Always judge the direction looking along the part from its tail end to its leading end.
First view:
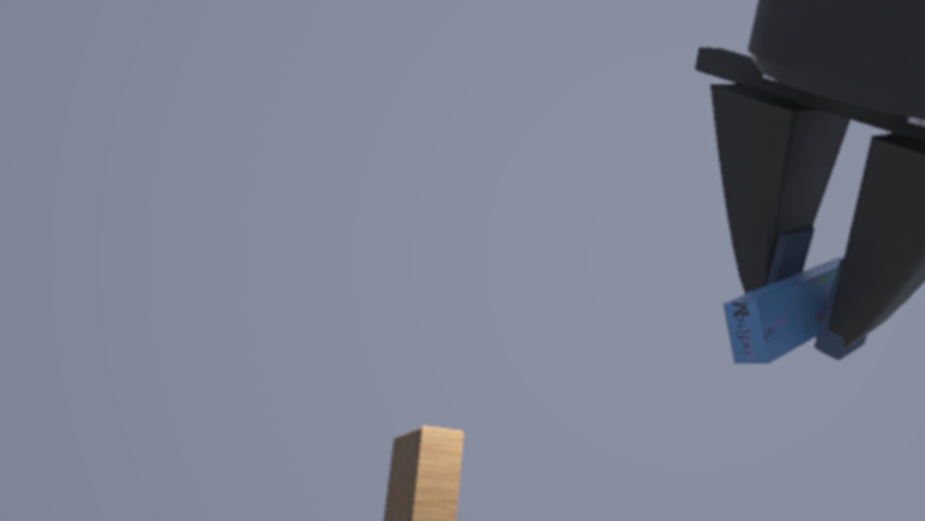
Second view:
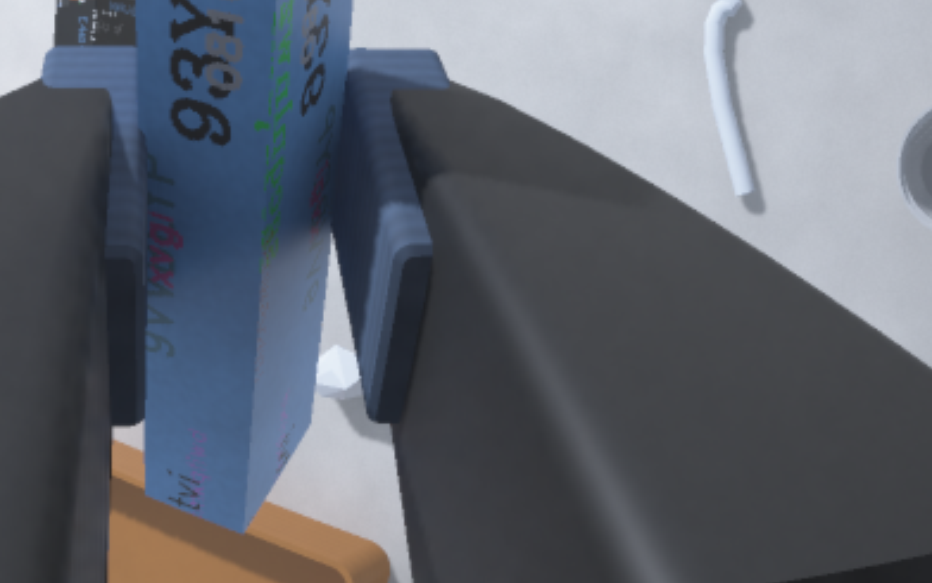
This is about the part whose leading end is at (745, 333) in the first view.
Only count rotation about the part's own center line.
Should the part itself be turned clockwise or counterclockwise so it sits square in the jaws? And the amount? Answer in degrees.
Counterclockwise, 28 deg
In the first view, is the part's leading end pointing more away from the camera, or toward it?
Toward
